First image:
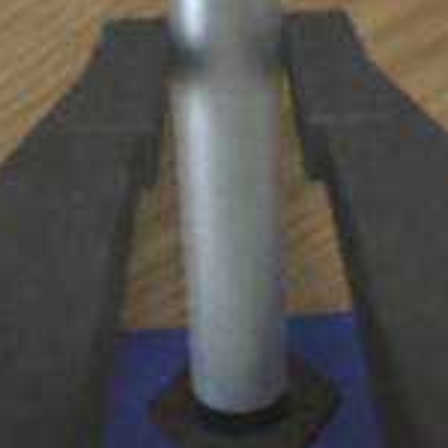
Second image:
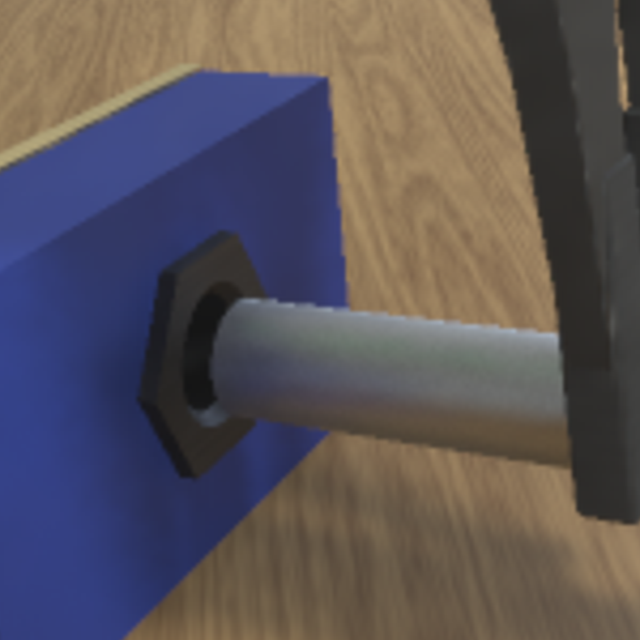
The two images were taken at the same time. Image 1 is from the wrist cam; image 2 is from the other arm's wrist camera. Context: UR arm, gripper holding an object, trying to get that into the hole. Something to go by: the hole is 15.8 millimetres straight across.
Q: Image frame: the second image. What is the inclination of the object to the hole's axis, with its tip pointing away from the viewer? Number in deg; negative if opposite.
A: 4
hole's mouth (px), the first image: (242, 399)
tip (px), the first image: (239, 381)
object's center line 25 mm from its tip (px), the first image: (234, 254)
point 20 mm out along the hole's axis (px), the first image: (230, 301)
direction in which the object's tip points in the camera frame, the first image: [0.05, 0.95, 0.30]
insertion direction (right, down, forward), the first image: [0.11, 0.96, 0.27]
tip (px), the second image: (242, 356)
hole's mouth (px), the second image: (218, 353)
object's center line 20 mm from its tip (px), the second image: (372, 374)
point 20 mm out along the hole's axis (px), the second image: (349, 370)
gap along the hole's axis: 3.8 mm
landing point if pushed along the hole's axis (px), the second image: (218, 353)
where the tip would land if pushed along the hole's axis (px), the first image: (241, 399)
